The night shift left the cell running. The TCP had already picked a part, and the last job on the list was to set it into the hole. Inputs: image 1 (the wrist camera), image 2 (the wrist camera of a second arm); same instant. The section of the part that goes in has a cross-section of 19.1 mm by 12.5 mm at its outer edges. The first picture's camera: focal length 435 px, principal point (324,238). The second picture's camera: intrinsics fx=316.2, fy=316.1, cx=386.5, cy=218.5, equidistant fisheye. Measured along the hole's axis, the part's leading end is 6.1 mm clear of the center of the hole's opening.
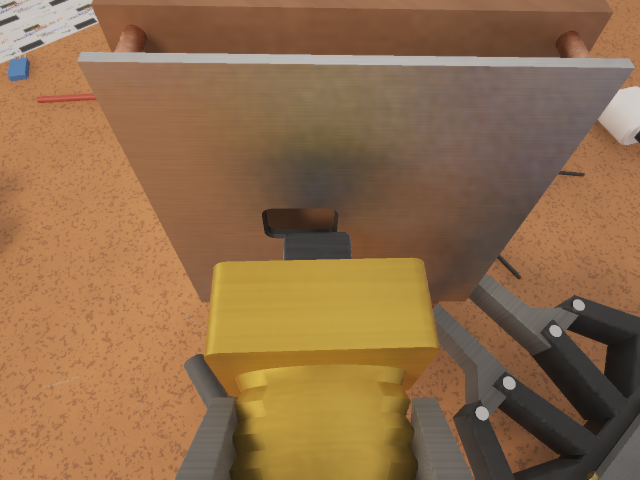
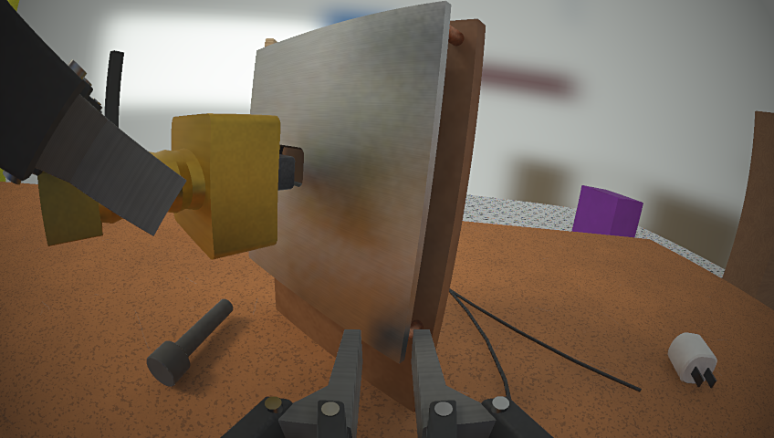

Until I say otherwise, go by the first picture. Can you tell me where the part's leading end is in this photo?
(316,243)
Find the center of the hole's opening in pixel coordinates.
(300,224)
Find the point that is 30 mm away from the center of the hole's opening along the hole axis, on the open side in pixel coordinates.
(299,317)
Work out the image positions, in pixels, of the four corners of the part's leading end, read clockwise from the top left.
(285,233), (348,231), (345,252), (287,253)
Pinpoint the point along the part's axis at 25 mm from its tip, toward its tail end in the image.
(319,322)
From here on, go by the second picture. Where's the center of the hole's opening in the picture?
(288,164)
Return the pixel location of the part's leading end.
(281,169)
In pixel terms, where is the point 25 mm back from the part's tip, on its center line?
(223,174)
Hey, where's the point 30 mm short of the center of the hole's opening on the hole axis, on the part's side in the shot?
(221,168)
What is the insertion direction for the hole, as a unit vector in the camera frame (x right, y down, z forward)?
[0.65, -0.14, 0.75]
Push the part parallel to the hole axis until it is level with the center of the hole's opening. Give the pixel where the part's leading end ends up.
(294,169)
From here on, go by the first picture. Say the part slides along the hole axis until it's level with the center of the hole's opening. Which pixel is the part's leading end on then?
(316,226)
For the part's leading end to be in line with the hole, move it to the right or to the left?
Left
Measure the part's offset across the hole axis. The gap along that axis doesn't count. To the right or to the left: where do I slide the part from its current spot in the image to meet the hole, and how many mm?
To the left, 4.9 mm
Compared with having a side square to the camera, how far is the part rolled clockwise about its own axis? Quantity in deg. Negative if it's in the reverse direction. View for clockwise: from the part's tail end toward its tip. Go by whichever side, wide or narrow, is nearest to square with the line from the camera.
1.7
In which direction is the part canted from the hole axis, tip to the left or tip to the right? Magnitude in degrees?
1.3 degrees left
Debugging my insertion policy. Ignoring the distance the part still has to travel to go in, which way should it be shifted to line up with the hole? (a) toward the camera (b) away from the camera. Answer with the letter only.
a
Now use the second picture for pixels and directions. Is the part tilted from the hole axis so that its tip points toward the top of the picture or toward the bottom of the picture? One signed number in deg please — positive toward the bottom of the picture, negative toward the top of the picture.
-0.3
